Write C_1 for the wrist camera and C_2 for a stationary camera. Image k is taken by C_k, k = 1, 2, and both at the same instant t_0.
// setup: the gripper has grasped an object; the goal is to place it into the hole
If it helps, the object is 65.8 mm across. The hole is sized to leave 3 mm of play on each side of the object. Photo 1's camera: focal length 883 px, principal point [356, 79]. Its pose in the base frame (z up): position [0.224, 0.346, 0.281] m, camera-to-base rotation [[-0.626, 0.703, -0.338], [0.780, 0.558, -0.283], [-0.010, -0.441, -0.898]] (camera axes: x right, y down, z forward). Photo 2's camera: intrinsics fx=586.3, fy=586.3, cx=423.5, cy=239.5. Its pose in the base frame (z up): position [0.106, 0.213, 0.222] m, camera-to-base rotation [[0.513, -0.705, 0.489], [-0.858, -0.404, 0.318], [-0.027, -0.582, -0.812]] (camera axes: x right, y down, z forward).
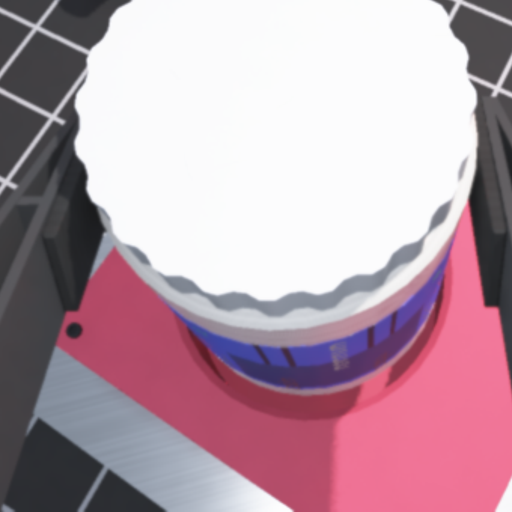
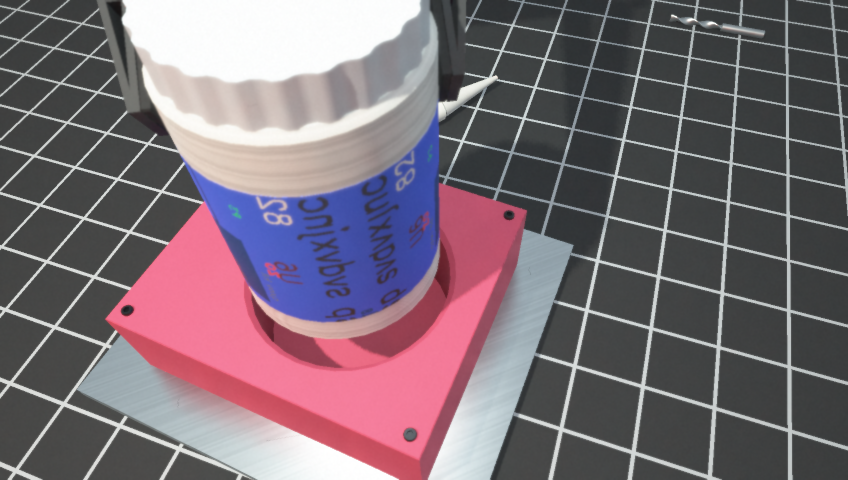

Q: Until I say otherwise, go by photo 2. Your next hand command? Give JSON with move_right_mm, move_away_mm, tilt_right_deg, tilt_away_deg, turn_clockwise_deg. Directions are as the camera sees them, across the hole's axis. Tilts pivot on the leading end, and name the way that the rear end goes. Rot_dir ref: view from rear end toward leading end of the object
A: {"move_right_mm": 0.7, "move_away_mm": -0.5, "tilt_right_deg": 0, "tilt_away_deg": 0, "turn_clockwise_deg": 0}
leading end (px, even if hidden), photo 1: [312, 261]
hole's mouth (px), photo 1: [311, 270]
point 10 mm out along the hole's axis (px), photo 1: [309, 260]
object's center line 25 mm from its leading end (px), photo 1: [305, 234]
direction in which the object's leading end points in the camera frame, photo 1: [0.01, 0.44, 0.90]
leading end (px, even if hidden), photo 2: [344, 254]
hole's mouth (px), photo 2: [350, 271]
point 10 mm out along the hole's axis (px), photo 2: [346, 256]
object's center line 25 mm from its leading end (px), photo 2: [333, 209]
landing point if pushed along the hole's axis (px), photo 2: [348, 271]
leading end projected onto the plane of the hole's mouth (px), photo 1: [314, 271]

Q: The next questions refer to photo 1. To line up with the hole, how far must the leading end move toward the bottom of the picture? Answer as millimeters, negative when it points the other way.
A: 0

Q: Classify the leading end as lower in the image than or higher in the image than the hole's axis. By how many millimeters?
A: 0 mm
